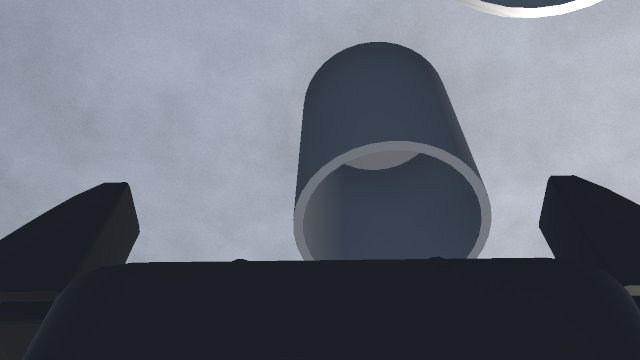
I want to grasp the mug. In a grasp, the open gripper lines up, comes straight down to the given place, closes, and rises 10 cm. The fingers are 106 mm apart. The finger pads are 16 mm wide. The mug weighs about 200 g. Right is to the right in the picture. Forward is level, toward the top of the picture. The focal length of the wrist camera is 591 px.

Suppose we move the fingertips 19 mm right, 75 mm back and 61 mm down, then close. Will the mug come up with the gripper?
Yes

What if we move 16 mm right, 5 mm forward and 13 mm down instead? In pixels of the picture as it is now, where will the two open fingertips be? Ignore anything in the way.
[202, 164] and [590, 157]

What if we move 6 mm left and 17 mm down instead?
[130, 172] and [503, 166]

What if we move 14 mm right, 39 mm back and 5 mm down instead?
[208, 303] and [560, 300]

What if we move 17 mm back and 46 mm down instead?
[180, 169] and [491, 164]

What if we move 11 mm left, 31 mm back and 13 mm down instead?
[128, 264] and [473, 260]
